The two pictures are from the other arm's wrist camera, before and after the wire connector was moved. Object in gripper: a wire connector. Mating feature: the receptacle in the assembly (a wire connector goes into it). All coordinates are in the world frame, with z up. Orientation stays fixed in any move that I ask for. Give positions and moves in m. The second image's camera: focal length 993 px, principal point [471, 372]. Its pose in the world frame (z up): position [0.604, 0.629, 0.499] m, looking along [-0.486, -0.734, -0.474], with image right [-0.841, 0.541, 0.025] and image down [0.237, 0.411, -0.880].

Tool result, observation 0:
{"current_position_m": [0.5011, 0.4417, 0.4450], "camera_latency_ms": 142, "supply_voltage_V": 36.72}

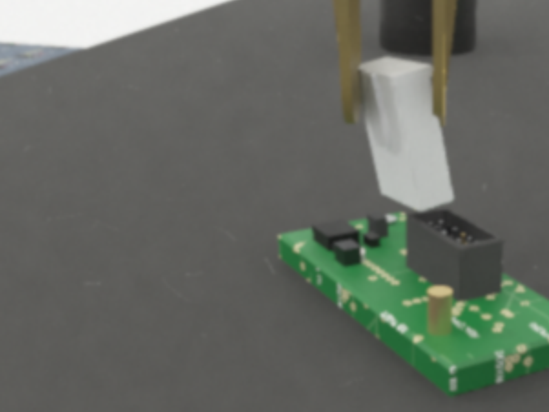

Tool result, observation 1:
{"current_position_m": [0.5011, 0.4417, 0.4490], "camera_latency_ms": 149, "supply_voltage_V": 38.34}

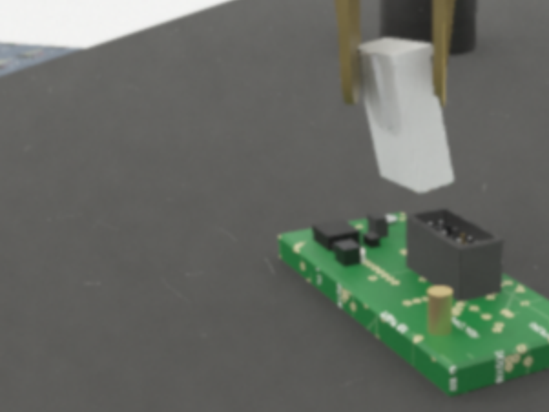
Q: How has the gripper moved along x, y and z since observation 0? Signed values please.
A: [0.0000, 0.0000, 0.0040]

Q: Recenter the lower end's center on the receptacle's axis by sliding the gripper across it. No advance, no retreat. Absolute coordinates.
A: [0.4968, 0.4504, 0.4490]

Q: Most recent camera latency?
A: 149 ms

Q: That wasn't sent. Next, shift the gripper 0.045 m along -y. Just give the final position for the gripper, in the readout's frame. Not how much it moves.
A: [0.5011, 0.3967, 0.4490]
